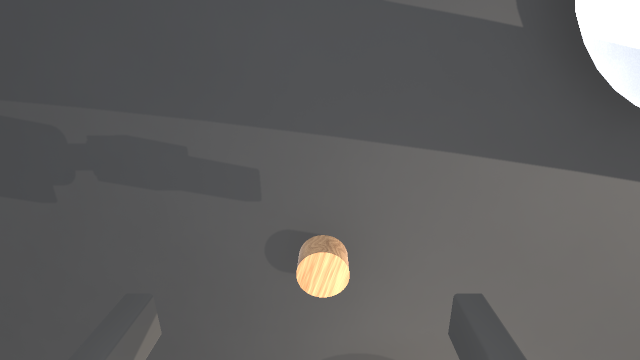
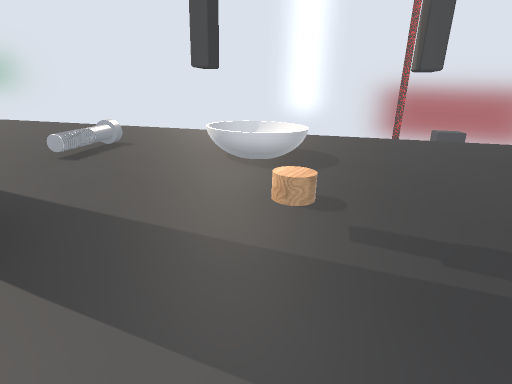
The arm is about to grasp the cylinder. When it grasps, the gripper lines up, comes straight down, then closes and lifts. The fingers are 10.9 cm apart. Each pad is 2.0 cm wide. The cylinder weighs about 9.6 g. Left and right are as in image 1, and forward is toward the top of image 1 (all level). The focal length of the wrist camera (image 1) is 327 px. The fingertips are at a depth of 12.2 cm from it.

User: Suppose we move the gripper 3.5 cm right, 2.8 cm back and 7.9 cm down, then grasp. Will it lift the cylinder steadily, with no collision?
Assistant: Yes.

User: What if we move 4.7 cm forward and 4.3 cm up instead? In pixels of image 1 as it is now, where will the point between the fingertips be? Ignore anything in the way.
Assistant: [283, 277]

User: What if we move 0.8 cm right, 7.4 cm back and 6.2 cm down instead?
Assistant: [324, 337]

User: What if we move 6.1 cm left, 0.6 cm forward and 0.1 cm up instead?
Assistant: [136, 299]
